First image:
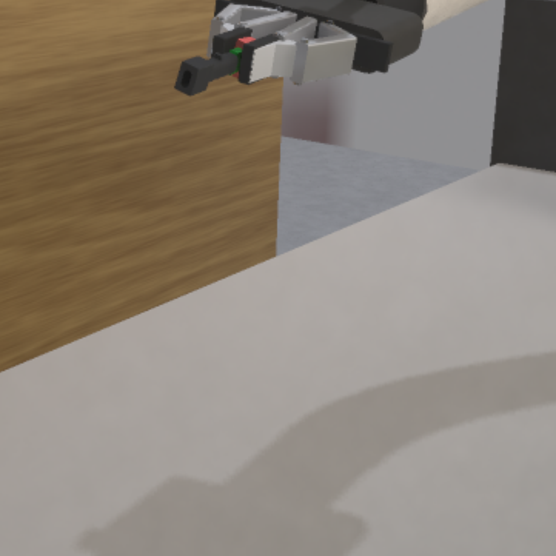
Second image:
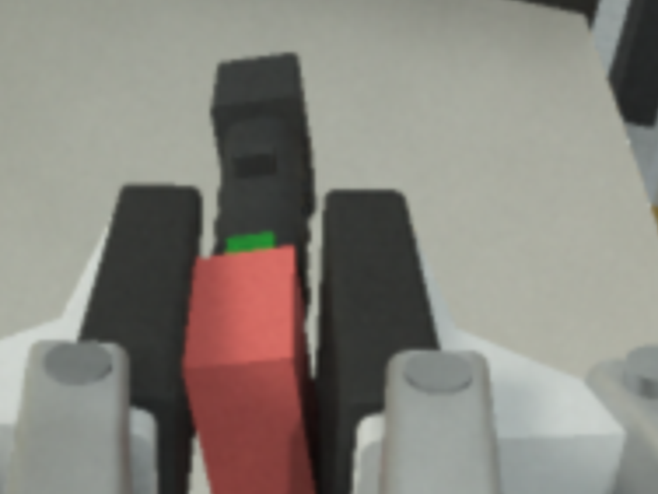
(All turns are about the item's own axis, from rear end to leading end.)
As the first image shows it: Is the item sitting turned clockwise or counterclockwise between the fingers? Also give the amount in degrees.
clockwise, 10°
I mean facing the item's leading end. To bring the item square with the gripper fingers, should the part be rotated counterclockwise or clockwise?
counterclockwise
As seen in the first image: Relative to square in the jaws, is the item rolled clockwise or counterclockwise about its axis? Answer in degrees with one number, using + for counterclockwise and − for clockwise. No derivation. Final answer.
-10
